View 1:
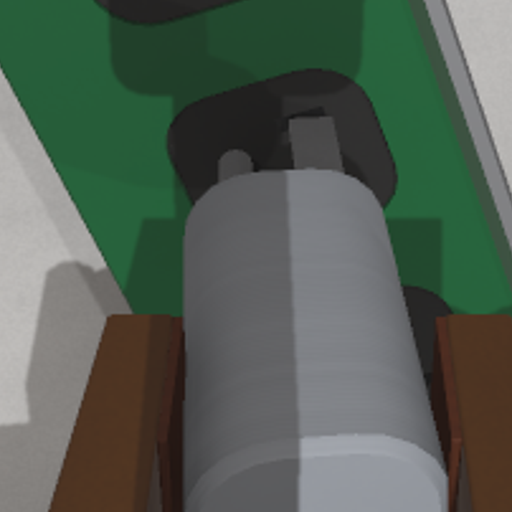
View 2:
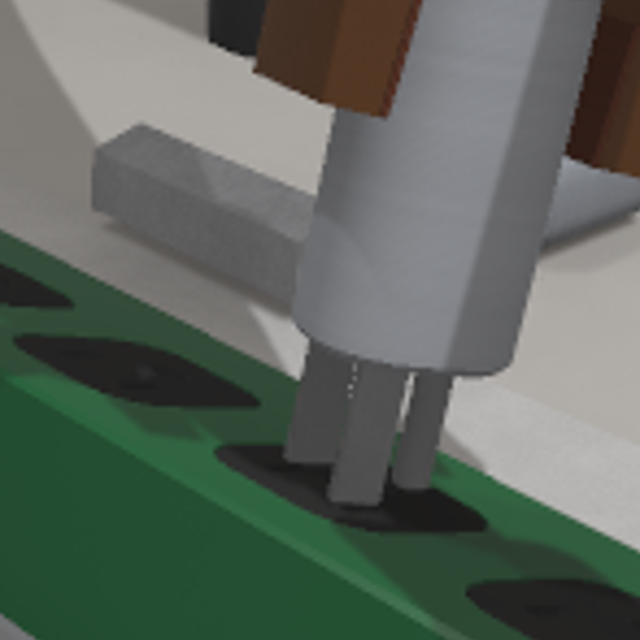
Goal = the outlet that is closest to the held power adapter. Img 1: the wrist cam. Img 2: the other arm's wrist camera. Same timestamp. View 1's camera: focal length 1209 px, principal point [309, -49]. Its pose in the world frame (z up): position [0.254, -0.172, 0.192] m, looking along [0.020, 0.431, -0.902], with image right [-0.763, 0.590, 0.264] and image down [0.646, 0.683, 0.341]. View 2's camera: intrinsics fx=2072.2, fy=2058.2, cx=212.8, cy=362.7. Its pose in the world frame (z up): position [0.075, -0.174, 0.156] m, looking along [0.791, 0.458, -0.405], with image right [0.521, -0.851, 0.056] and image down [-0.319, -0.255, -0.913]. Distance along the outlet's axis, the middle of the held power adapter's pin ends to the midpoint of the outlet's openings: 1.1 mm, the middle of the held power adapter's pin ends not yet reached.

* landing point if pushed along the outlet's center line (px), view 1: [275, 155]
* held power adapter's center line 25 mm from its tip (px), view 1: [288, 271]
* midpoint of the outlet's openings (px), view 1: [282, 163]
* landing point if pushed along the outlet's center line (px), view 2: [364, 492]

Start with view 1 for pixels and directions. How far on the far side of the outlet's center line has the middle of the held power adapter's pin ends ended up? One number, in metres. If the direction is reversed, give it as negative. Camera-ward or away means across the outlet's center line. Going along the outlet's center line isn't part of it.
-0.001

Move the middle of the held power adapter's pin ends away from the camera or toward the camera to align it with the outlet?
away
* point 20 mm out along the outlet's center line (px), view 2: [398, 334]
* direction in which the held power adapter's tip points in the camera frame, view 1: [-0.09, -0.41, 0.91]
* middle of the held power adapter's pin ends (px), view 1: [275, 159]
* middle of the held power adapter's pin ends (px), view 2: [366, 484]
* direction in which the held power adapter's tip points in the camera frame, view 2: [-0.19, 0.94, 0.28]
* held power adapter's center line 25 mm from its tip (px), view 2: [411, 290]

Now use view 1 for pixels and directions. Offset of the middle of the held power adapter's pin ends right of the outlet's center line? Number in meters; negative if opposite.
-0.001

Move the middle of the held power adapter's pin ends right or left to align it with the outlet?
right

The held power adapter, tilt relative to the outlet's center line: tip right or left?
left

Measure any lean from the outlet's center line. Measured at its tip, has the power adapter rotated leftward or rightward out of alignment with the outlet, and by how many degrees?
Leftward, 5°
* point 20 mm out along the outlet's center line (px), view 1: [279, 253]
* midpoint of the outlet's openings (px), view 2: [352, 487]

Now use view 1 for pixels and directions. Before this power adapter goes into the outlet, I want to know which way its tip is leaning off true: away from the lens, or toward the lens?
Away from the lens

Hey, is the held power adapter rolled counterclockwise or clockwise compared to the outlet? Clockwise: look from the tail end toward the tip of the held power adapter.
clockwise
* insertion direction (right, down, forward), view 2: [-0.27, 0.94, 0.22]

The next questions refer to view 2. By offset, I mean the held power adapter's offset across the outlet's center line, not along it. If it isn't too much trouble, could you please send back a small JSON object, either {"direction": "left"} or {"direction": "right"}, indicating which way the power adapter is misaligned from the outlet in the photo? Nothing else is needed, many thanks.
{"direction": "right"}

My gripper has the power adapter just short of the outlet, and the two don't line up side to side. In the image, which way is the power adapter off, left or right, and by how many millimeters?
Right, 2 mm

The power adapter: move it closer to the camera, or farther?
Farther
